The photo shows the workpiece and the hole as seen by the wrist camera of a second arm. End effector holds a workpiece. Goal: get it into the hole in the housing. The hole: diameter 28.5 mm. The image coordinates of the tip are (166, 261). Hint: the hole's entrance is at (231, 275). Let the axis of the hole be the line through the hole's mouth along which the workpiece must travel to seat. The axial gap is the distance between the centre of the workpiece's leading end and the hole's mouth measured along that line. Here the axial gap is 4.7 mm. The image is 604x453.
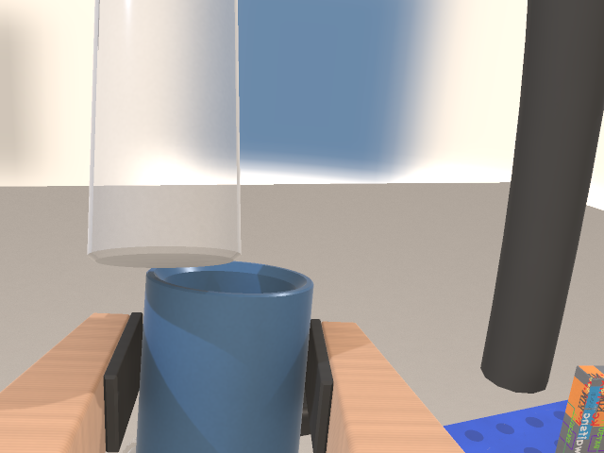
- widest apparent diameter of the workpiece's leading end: 138 px
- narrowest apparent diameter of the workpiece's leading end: 15 px
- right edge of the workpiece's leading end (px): (233, 260)
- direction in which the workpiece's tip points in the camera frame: [0.03, 0.99, -0.16]
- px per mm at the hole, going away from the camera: 1.0
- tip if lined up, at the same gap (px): (233, 253)
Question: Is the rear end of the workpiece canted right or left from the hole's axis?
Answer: left
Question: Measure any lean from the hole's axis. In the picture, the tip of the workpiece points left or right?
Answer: right
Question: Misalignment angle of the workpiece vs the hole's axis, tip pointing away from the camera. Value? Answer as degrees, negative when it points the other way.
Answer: -17
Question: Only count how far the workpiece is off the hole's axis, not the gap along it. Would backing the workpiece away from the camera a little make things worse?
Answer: No
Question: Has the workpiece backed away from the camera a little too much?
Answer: No
